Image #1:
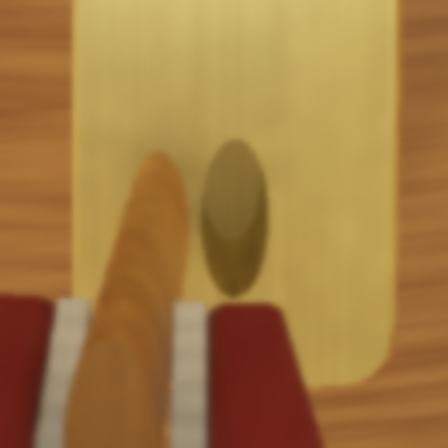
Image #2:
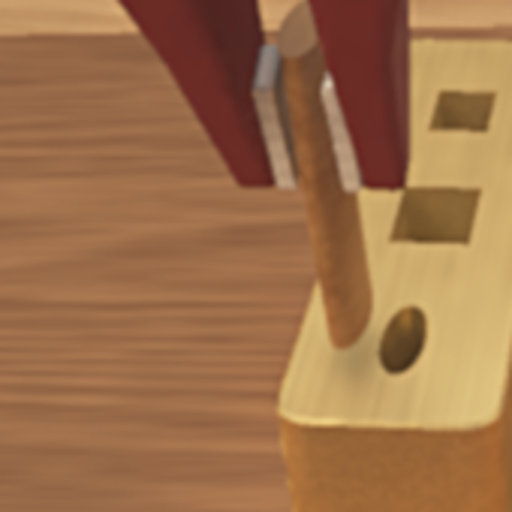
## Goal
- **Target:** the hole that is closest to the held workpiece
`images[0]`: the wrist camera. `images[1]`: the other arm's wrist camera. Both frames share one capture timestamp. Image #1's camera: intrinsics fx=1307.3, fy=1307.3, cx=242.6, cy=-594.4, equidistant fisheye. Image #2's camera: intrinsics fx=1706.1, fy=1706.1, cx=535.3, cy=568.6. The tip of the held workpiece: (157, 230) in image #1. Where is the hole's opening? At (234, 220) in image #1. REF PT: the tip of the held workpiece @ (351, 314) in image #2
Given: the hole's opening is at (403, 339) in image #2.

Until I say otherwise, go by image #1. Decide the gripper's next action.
Shift the held workpiece 5.7 mm to the right. Then guide it straight in.
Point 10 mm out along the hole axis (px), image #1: (237, 262)
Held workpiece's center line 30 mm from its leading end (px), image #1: (118, 410)
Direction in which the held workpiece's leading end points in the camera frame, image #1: [0.01, 0.28, 0.96]
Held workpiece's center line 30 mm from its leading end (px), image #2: (310, 66)
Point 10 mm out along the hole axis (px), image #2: (396, 263)
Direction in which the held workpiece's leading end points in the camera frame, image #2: [0.06, 0.72, 0.69]
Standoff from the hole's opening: 3.1 mm
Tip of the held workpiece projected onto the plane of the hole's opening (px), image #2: (353, 337)
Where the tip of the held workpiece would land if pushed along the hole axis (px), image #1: (159, 218)
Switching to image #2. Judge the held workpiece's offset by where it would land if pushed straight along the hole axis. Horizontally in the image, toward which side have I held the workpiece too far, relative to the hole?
The left.
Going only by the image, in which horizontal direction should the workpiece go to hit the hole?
Rightward
